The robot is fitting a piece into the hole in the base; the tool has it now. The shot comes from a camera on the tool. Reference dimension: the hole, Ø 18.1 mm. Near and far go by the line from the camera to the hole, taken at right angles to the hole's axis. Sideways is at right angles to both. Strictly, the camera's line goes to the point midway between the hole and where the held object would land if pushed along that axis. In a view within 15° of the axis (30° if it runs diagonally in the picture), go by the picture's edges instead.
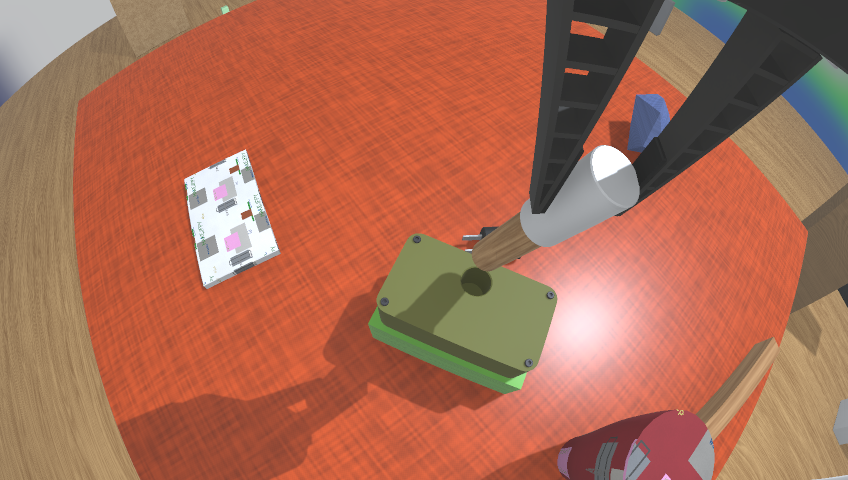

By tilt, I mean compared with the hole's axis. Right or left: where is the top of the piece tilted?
right
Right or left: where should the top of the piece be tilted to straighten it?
left
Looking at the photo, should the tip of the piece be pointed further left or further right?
It should be pointed further right.
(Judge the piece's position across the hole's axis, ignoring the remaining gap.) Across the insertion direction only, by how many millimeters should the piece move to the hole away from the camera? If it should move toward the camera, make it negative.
-4.0 mm
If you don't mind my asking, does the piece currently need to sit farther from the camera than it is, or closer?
closer
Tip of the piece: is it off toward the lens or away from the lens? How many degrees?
Away from the lens, 5°
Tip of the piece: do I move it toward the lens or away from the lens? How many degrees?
Toward the lens, 5°
